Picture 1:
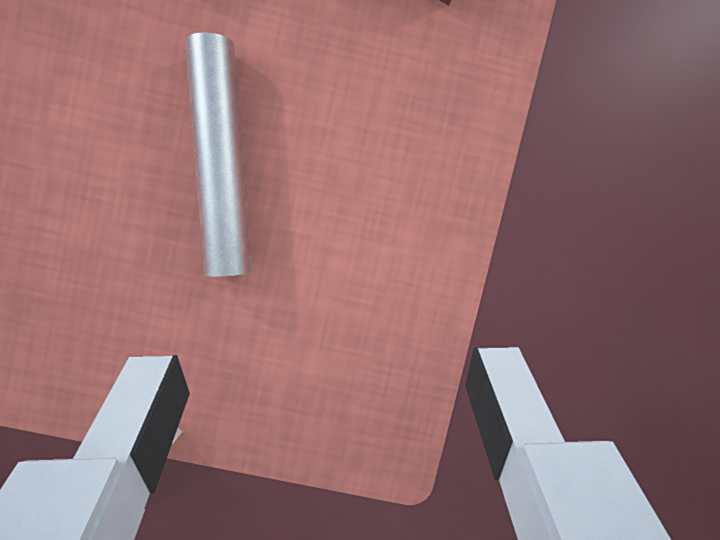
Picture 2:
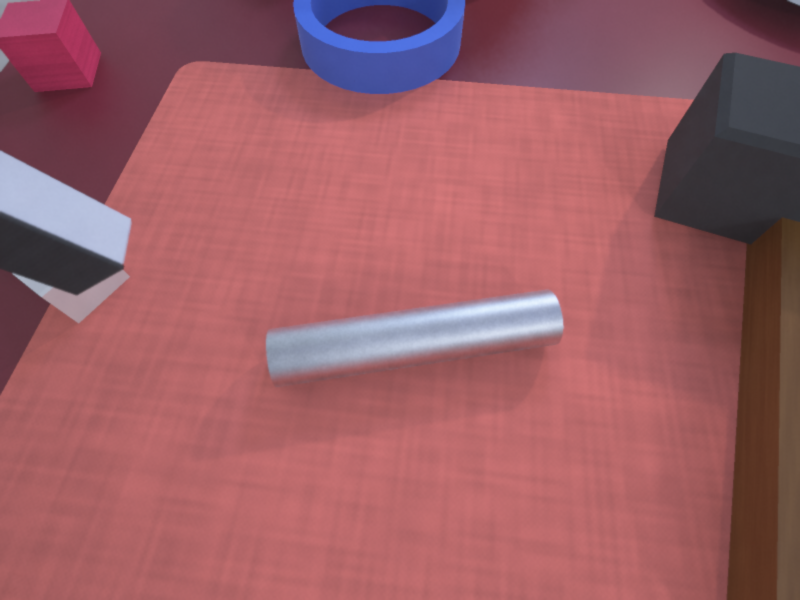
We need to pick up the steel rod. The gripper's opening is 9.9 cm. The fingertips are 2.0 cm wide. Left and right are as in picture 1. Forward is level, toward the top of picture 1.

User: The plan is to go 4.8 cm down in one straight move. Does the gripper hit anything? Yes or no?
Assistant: No
